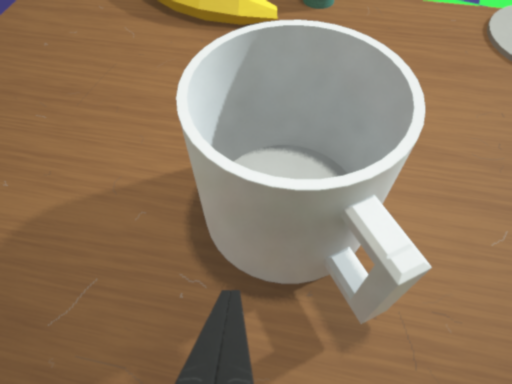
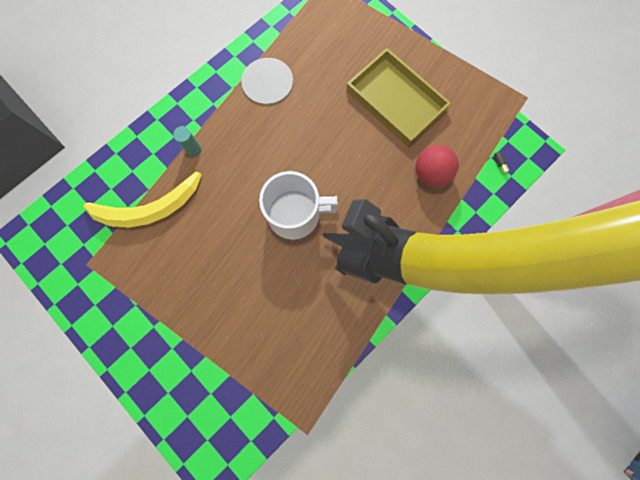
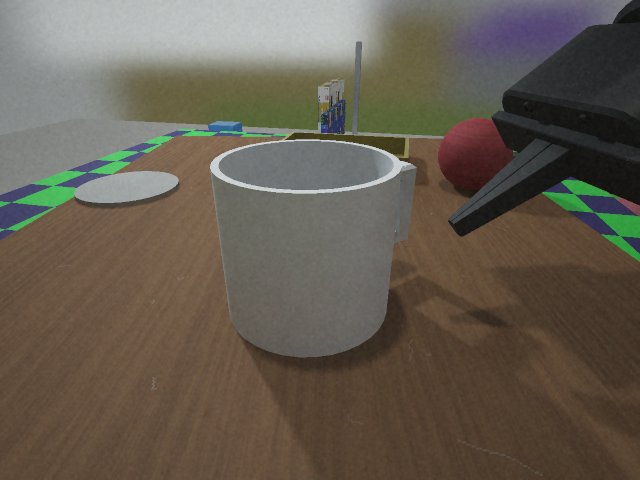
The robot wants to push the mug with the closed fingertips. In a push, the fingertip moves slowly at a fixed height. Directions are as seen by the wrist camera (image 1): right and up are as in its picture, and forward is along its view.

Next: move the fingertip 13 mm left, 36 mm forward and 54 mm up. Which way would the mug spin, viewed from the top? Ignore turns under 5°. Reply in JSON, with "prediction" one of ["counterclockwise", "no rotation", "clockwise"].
{"prediction": "clockwise"}

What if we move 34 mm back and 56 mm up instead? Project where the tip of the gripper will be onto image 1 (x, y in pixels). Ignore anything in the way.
(220, 98)

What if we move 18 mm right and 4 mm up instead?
(286, 287)

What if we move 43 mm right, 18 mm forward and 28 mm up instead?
(349, 209)

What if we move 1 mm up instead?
(230, 297)
